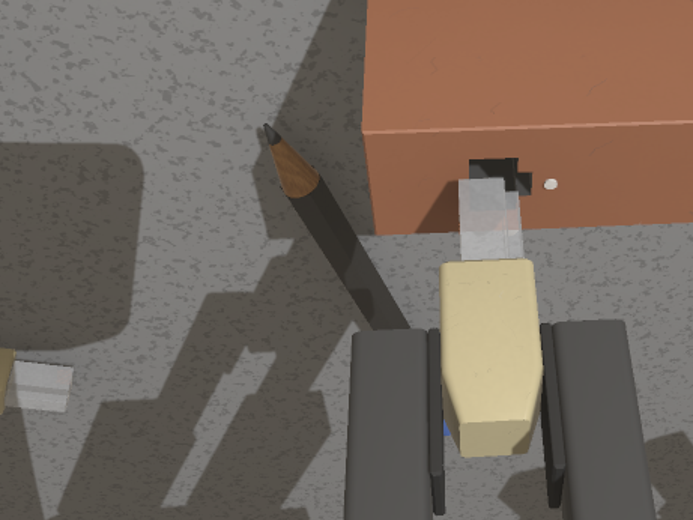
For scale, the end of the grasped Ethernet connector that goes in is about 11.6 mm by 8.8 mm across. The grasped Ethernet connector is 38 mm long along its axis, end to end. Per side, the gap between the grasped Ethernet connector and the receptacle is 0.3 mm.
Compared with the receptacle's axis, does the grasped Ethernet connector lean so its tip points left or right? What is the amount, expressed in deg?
0°

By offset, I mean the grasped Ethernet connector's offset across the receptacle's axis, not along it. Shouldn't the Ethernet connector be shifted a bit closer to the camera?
Yes

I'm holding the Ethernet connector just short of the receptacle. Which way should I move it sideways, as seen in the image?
Right.
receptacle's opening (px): (493, 185)
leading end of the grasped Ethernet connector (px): (481, 202)
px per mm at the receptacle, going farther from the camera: 4.2
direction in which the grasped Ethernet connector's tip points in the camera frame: [-0.07, -0.74, 0.67]
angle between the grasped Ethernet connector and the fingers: 0°
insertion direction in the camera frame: [-0.07, -0.73, 0.68]
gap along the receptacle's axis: 2.3 mm
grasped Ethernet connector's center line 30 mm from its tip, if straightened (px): (491, 383)
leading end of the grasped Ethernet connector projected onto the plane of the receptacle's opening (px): (480, 190)
